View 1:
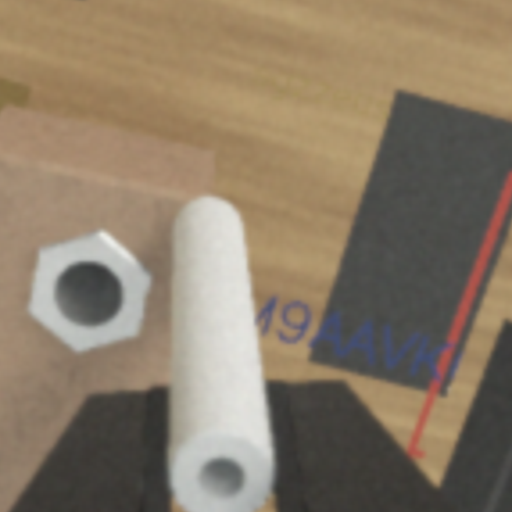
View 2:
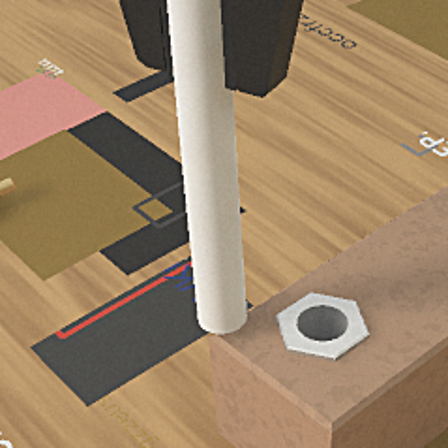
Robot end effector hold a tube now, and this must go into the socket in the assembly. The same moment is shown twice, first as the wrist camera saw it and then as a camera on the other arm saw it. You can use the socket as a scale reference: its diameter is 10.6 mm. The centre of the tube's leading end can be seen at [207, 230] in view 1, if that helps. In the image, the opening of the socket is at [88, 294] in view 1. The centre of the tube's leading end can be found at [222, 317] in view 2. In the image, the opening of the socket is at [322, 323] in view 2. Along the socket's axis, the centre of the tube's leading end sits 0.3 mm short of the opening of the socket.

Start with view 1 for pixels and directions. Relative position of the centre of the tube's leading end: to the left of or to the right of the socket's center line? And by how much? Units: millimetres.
15.7 mm right
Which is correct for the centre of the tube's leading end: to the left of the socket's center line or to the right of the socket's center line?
Right
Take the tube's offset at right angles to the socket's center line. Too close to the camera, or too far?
Too close.
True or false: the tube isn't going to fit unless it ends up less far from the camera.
False
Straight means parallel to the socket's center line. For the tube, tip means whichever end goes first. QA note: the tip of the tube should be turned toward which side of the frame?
Right
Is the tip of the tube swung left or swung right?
It's swung left.
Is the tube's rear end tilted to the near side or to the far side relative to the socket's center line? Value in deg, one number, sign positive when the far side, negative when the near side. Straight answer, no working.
1
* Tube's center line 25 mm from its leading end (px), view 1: [211, 290]
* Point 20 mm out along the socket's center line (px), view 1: [74, 343]
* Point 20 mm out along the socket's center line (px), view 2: [323, 247]
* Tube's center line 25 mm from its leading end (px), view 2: [214, 219]
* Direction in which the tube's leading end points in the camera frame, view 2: [-0.01, 0.64, 0.77]
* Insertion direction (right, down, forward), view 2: [-0.03, 0.61, 0.79]
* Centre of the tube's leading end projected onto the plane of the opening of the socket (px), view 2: [222, 318]
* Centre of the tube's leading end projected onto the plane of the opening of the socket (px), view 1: [207, 229]
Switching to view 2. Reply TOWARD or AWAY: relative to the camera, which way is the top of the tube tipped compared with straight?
AWAY
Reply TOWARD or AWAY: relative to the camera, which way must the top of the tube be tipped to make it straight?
TOWARD
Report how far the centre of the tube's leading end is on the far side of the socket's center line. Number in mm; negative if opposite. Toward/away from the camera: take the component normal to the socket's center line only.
2.2
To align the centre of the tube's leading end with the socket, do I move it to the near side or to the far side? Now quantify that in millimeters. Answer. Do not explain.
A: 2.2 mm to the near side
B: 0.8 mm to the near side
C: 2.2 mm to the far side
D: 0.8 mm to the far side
A
